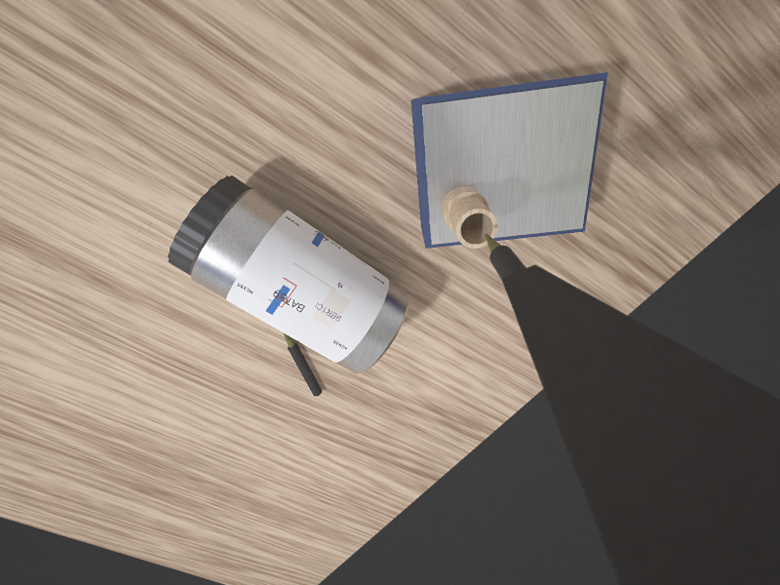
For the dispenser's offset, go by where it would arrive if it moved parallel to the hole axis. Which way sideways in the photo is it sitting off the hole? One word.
right

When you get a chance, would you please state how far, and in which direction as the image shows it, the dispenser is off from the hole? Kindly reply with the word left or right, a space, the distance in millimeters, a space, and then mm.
right 2.3 mm

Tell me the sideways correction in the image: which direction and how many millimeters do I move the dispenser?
Left, 2.3 mm
